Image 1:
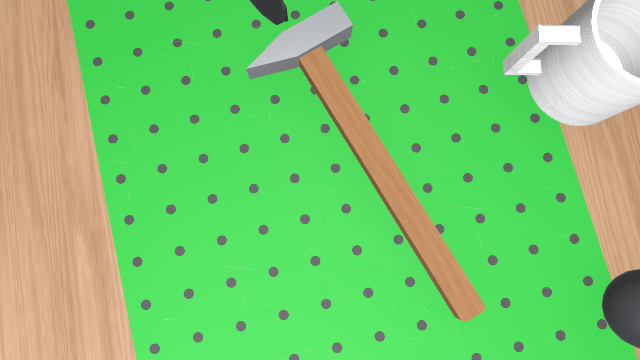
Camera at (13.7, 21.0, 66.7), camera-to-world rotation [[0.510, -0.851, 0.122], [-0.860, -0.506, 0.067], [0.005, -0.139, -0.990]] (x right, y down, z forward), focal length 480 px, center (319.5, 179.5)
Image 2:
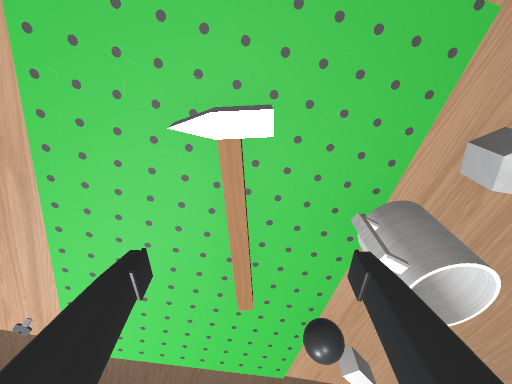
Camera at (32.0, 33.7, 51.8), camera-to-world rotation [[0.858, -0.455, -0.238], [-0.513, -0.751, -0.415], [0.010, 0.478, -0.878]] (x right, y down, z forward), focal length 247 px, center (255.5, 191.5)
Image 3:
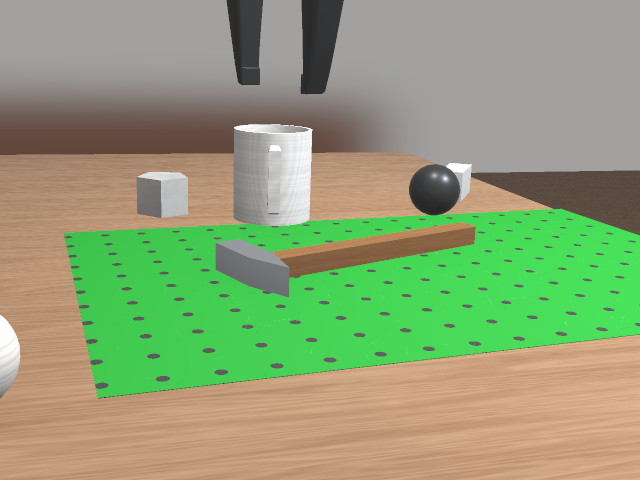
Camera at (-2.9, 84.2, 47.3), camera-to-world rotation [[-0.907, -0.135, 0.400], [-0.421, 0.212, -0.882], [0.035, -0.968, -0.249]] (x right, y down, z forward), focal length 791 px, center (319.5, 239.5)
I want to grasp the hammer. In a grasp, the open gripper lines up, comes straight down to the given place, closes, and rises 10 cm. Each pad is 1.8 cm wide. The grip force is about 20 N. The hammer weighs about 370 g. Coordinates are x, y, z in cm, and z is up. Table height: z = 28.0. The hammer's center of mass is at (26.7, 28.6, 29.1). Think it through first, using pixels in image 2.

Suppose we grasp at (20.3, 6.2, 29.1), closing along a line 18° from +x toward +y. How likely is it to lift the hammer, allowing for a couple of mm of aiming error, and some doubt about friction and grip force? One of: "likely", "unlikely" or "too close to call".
Open fingertips: (261, 318) and (309, 283)
Their height above the table: 1.1 cm
Way in: clear.
Between the pads: nothing. They close 2.0 cm to the side of it.
Answer: unlikely
